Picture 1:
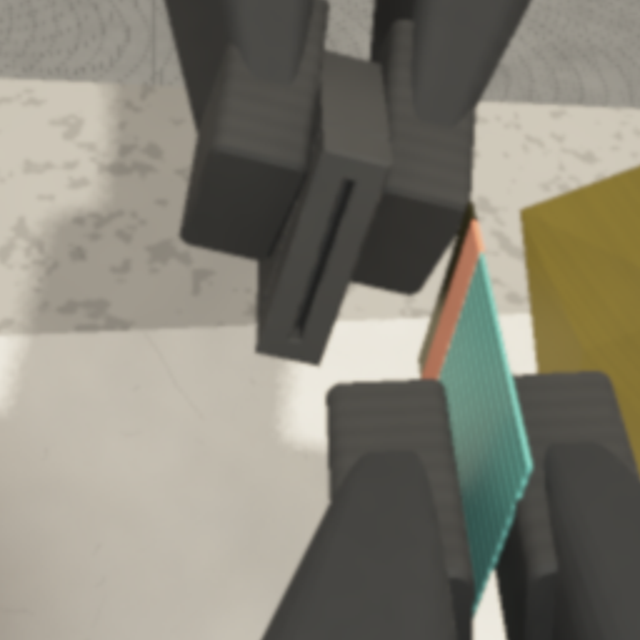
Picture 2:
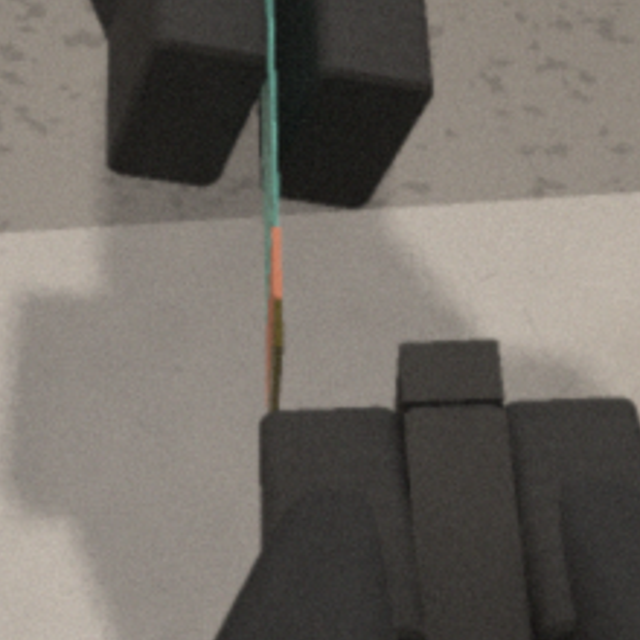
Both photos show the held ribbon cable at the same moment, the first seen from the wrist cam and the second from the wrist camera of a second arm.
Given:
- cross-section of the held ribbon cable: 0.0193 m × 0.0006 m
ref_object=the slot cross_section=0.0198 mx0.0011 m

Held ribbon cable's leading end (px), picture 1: (444, 282)
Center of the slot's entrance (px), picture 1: (321, 263)
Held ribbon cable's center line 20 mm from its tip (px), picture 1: (464, 396)
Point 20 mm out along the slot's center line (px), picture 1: (326, 382)
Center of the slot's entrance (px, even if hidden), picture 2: (437, 421)
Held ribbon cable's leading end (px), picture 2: (275, 405)
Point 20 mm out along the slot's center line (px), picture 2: (418, 207)
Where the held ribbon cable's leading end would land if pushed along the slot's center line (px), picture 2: (275, 417)
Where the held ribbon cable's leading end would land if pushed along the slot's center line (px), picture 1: (443, 277)
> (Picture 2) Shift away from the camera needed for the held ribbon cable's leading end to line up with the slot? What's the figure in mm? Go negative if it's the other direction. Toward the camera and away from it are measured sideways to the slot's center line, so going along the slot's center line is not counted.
2.3
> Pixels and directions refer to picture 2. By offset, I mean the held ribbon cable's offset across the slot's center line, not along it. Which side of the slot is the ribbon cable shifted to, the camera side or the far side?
The camera side, 2.3 mm.
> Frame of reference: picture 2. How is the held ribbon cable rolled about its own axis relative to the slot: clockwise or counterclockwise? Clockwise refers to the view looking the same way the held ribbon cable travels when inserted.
Counterclockwise
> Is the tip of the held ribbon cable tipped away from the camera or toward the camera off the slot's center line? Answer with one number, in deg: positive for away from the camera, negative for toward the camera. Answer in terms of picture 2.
2
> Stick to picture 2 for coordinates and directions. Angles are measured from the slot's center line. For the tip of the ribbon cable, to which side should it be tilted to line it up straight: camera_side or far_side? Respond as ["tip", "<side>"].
["tip", "camera_side"]
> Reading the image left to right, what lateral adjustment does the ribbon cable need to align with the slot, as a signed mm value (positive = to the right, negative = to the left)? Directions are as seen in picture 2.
+12.4 mm
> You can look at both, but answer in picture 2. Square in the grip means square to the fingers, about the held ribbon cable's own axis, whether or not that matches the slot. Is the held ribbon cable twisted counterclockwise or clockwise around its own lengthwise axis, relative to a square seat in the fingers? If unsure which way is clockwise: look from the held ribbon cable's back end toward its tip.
Clockwise
